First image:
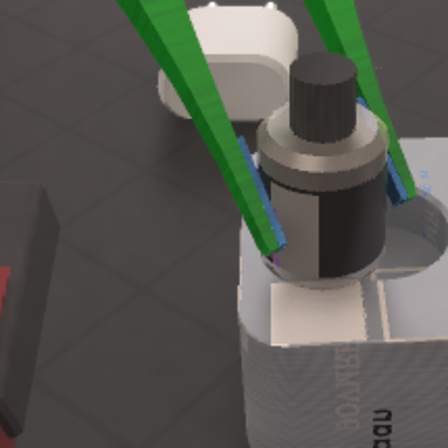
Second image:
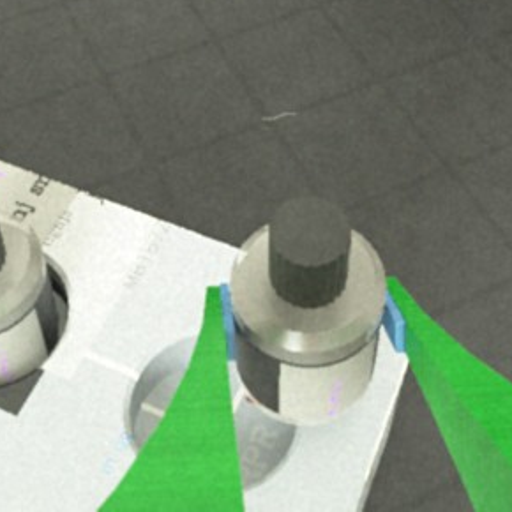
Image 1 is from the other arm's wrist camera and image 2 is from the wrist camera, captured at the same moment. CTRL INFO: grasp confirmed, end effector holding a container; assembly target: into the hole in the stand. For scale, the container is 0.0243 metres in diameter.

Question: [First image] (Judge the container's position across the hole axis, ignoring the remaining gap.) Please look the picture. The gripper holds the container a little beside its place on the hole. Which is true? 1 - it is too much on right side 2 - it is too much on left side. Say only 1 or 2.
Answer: 2

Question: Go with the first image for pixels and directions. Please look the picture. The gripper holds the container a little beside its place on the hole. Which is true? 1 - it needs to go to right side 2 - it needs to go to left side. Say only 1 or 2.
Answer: 1

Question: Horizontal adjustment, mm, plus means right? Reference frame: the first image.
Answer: 11 mm

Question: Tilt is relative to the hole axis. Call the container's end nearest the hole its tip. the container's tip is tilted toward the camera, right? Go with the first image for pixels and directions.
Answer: yes

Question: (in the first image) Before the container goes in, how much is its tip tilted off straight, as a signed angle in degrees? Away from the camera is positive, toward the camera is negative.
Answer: -2°

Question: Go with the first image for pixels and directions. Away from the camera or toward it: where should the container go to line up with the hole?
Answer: Away from it

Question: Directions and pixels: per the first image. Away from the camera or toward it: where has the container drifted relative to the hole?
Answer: Toward it
